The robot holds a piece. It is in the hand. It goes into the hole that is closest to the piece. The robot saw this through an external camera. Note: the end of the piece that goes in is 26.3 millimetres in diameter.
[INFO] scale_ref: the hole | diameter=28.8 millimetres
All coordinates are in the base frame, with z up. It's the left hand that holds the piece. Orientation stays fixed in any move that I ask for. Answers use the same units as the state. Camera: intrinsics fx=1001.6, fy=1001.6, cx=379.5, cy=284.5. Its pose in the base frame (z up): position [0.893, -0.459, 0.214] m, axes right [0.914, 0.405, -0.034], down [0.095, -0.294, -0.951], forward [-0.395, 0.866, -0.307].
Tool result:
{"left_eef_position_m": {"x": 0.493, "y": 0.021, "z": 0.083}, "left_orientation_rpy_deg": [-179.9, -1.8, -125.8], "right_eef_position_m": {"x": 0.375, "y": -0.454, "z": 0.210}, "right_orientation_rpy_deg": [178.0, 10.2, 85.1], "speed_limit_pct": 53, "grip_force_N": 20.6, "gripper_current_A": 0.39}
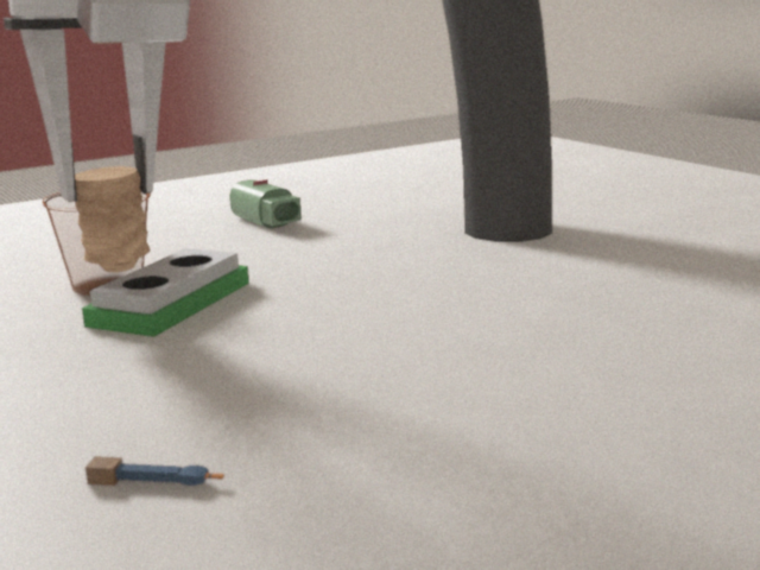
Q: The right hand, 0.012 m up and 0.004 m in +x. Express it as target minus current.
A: {"x": 0.004, "y": 0.000, "z": 0.012}
